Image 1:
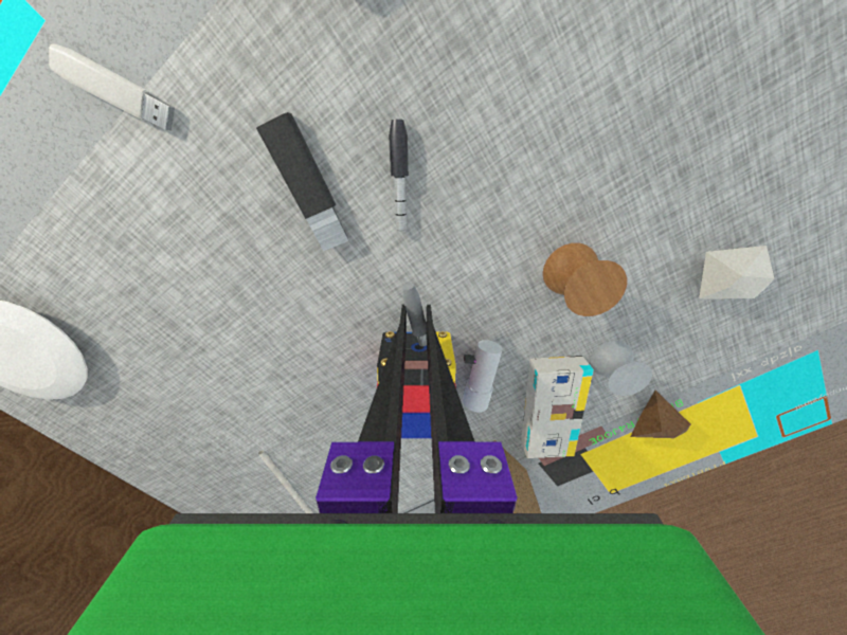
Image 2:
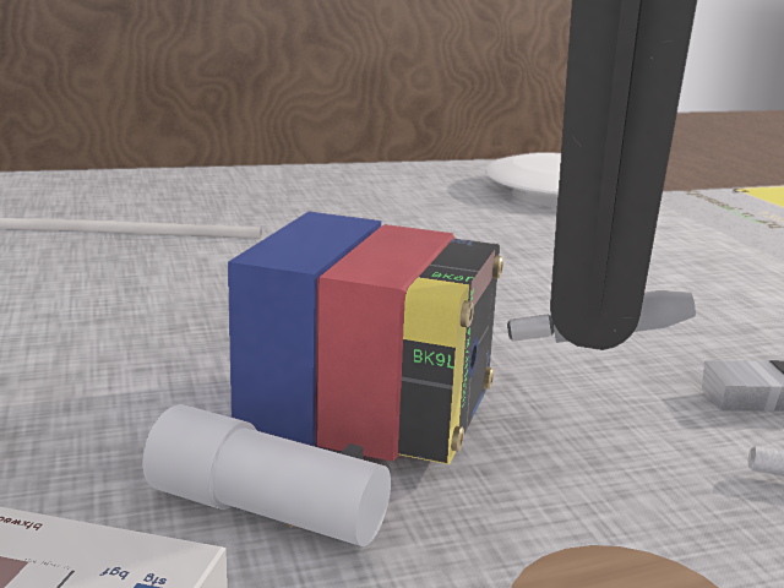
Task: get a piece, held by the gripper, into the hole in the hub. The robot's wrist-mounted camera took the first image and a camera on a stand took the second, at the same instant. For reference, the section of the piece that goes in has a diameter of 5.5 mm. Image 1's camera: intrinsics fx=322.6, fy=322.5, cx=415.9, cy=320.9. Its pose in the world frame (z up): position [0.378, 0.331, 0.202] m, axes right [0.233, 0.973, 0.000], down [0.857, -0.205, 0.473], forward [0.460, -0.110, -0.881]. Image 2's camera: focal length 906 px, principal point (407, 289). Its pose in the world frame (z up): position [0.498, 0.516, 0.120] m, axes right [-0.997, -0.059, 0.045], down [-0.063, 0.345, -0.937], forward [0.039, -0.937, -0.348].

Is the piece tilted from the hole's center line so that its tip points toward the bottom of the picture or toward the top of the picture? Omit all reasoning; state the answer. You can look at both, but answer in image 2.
Down

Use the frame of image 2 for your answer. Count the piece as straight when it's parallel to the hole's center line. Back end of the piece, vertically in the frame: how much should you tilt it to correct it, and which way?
17°, down

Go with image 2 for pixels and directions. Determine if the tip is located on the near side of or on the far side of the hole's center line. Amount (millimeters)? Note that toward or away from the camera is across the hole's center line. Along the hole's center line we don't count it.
Near side, 6 mm

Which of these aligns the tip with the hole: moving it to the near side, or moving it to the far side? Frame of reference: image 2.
Far side

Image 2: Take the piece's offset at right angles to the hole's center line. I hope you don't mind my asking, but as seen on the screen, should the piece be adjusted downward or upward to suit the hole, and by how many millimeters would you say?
Downward, 8 mm

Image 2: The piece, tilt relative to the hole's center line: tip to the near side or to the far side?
Near side
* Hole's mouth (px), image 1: (419, 347)
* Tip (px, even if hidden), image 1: (423, 343)
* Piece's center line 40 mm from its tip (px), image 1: (410, 292)
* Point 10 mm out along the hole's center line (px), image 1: (419, 333)
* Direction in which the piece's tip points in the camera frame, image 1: [0.19, 0.73, 0.66]
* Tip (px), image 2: (508, 330)
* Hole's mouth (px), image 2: (473, 357)
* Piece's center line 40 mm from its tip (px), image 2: (675, 307)
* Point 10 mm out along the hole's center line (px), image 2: (512, 363)
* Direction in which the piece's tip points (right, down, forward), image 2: [-0.98, 0.15, 0.15]
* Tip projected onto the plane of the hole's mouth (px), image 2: (473, 325)
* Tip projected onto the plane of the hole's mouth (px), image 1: (423, 355)

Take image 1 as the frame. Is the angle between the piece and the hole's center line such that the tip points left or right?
Right

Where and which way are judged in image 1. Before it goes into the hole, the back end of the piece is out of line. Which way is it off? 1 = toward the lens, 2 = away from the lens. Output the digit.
1

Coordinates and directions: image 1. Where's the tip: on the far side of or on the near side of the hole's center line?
Near side

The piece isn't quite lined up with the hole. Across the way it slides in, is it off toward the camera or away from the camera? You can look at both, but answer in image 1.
toward
